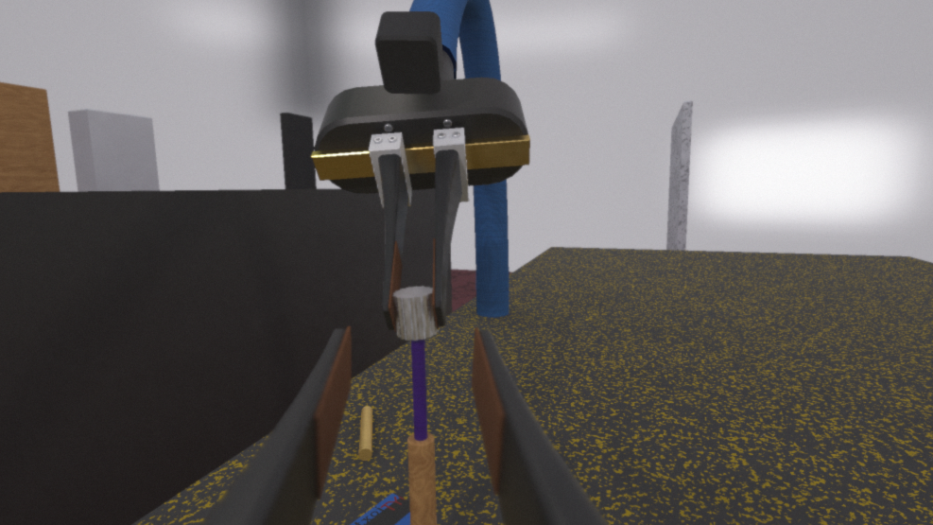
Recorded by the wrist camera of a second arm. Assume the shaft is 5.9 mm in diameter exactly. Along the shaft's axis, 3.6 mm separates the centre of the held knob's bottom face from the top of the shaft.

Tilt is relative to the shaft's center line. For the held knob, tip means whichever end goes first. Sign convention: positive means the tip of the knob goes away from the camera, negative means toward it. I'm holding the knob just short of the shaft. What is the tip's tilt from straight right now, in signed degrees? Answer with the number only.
3
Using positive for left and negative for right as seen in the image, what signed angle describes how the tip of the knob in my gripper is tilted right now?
-4°
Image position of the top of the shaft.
(417, 340)
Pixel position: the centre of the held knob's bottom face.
(417, 332)
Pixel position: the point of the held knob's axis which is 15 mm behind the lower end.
(414, 299)
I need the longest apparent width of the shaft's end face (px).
14 px
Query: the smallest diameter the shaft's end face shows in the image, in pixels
4 px
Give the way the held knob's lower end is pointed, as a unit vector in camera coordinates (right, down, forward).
[0.07, 0.98, 0.21]
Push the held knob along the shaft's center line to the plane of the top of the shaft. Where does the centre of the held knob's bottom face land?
(417, 340)
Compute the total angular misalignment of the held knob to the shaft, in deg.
5°
